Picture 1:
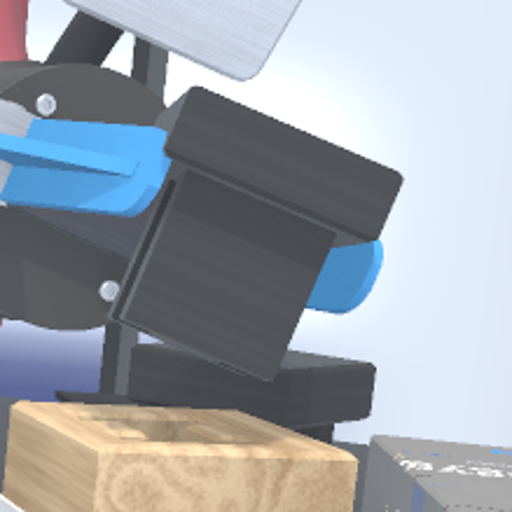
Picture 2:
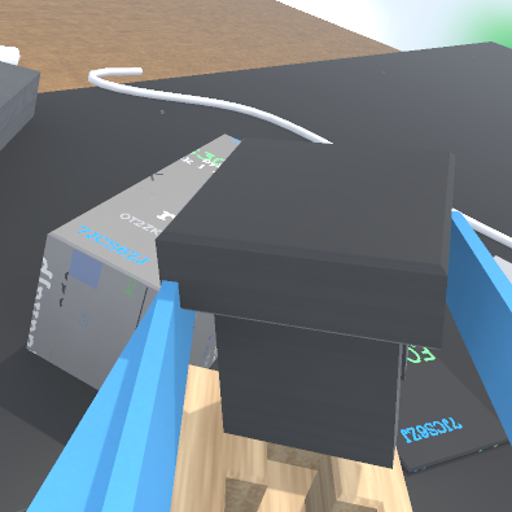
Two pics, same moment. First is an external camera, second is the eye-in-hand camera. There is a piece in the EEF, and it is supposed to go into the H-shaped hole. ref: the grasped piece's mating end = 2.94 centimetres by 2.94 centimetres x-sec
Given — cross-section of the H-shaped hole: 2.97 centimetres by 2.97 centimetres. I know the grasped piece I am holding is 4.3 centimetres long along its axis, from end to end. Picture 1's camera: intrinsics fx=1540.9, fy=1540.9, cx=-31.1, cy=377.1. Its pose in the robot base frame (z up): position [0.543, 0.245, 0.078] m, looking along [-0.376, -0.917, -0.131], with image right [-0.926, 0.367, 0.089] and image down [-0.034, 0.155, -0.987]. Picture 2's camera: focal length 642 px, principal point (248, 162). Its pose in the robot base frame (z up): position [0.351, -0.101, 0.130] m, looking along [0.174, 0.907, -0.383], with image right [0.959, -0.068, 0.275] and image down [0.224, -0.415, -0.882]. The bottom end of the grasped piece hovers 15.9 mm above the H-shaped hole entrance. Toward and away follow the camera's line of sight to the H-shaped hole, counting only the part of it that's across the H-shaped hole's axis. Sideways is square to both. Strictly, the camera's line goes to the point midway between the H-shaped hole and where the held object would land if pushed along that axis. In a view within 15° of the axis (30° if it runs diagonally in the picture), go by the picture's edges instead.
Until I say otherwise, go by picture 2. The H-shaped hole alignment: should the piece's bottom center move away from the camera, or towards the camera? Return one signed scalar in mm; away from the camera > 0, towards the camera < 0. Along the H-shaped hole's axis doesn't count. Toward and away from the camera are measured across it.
-2.1
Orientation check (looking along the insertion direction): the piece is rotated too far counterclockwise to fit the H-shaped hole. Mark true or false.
False
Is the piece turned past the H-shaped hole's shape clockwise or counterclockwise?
clockwise
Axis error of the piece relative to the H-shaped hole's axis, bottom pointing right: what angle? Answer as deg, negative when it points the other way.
17
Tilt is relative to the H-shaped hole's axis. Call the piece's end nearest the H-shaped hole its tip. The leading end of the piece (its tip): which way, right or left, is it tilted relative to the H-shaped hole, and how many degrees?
Right, 17°
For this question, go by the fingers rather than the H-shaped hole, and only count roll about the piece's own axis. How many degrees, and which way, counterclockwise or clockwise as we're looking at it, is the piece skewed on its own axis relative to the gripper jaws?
17 degrees clockwise
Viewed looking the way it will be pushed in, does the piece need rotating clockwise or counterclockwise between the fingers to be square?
counterclockwise
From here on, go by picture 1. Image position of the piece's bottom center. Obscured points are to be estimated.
(185, 348)
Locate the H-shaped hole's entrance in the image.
(167, 427)
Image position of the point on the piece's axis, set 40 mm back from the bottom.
(269, 153)
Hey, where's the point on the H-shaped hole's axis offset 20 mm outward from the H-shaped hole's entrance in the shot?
(178, 325)
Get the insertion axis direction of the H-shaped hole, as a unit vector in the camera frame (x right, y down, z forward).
[-0.09, 0.99, 0.13]
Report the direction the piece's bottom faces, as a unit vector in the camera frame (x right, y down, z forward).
[-0.39, 0.92, 0.03]
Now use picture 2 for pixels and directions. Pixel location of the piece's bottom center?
(322, 390)
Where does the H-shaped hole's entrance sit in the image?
(301, 461)
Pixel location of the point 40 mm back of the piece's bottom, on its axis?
(321, 202)
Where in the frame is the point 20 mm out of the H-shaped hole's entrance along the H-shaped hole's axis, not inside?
(334, 384)
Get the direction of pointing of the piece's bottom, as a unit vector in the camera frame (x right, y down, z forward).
[0.05, 0.92, 0.39]
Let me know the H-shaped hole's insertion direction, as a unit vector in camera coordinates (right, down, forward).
[-0.28, 0.88, 0.38]
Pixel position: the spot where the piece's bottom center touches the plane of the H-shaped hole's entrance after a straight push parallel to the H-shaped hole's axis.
(296, 449)
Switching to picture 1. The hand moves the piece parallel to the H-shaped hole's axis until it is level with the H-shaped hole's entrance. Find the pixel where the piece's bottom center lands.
(176, 430)
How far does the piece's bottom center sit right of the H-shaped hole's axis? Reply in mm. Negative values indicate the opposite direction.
1.9
